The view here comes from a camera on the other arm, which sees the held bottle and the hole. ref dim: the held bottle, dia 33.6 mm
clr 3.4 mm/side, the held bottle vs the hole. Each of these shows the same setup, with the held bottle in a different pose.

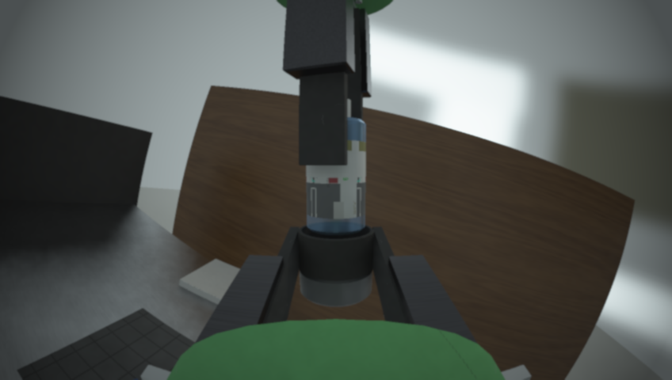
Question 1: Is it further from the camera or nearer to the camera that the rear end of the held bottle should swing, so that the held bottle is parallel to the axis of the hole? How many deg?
0 degrees
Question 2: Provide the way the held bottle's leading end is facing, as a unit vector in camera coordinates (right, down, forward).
[0.00, 0.99, 0.10]
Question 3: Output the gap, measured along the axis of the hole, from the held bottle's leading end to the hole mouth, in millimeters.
1 mm

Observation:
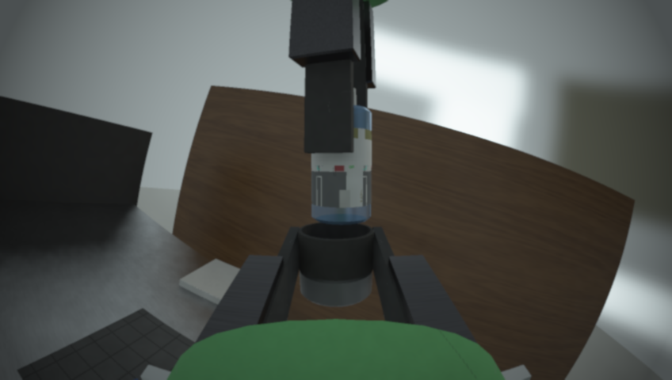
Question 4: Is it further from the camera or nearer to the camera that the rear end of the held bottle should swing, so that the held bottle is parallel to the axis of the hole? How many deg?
0 degrees
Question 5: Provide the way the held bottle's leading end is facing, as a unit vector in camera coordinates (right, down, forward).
[0.00, 0.99, 0.10]
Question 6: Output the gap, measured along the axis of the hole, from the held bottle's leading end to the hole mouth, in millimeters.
7 mm
